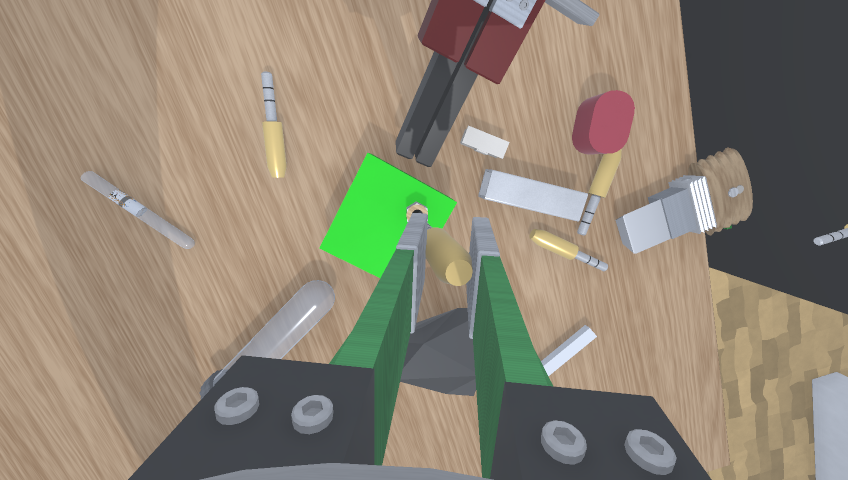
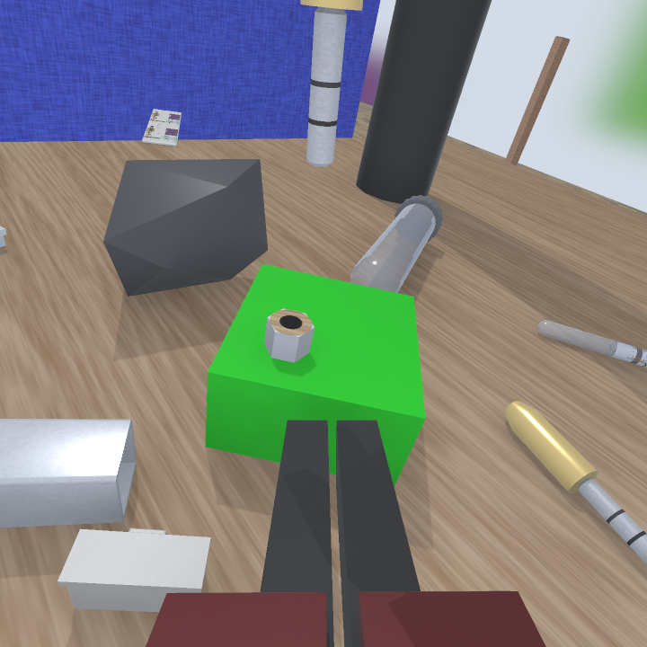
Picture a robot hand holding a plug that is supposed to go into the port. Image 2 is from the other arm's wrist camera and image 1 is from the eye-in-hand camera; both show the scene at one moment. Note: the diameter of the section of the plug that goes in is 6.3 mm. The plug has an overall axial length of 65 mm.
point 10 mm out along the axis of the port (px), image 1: [418, 217]
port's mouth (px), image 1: [417, 215]
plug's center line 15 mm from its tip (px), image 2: [324, 92]
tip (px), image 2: [319, 163]
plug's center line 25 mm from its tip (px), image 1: [432, 239]
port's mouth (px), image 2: [290, 322]
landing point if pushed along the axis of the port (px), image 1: [417, 212]
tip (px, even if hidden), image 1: [422, 227]
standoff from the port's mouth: 47.8 mm

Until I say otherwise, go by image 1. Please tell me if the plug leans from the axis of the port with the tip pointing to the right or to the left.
left
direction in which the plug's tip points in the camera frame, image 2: [-0.08, 0.80, 0.60]
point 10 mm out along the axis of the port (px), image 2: [295, 294]

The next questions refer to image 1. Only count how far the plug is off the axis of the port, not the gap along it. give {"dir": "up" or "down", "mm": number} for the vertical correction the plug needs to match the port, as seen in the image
{"dir": "down", "mm": 1.6}

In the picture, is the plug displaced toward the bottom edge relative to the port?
No
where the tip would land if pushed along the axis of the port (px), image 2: [292, 325]
